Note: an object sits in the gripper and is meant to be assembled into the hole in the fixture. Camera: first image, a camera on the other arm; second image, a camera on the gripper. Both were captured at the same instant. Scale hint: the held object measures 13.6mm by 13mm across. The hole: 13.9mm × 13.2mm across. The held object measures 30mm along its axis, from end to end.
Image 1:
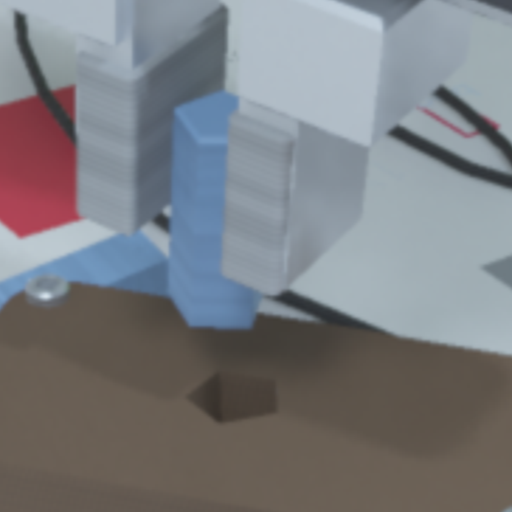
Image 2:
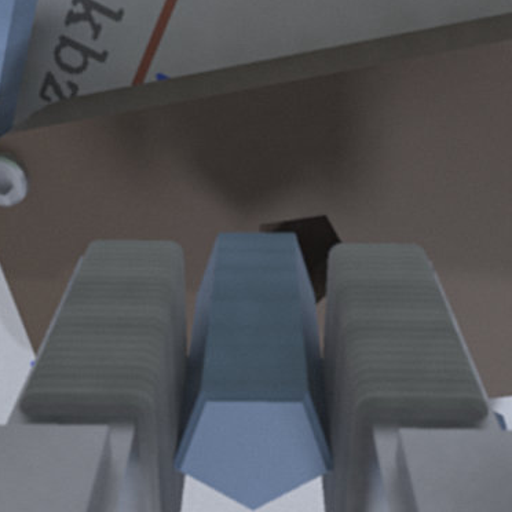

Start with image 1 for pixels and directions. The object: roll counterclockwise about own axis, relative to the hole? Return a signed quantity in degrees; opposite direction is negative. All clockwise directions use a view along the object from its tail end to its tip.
-13
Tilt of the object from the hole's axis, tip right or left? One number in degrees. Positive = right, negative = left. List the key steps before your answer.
Tip at (217, 306)
20 mm back along its center line: (223, 182)
If it were straight, that would be at (212, 175)
The difference has a component of 11.5 px right
At about 7.47 px/mm, that's 11.5 / 7.47 = 1.5 mm
Its tail end leans asin(1.5 / 20) = 4° that way, so its tip points left
Answer: -4
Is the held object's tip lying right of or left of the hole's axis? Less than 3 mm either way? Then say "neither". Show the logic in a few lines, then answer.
Tip at (217, 306), hole at (235, 396)
Gap along the axis ≈ 11.6 mm
Pushed straight in, it lands at (220, 376)
Its miss has a component of 14.7 px left
Scale that way ≈ 6.93 px/mm
Offset = 14.7 / 6.93 = 2.1 mm
Answer: neither
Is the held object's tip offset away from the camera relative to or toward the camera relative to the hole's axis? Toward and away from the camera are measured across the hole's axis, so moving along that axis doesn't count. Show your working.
Image 1: tip at (217, 306), hole at (235, 396)
Image 2: tip at (256, 275), hole at (301, 260)
Let g be the gap along the axis, d the offset away from image 1's camera, and s the offset to the right in image 1
s ≈ -2.1 mm
In image 1 it looks 12.7 mm out along the axis: 0.84 g + 0.55 d = 12.7
In image 2 it looks 2.4 mm out along the axis: 0.44 g - 0.71 d - 0.54 s = 2.4
Solving: g = 11.6 mm, d = 5.4 mm
Answer: Away
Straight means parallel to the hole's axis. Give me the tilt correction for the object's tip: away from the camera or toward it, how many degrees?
Toward the camera, 5°
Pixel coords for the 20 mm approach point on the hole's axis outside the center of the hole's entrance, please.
(231, 272)
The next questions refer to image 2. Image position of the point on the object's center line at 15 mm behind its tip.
(255, 349)
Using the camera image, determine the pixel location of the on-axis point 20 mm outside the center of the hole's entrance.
(289, 341)
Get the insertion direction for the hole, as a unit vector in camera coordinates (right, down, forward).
[0.11, -0.43, 0.89]
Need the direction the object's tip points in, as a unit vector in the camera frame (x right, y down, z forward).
[0.00, -0.47, 0.89]
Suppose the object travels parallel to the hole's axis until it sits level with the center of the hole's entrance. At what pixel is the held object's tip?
(266, 234)
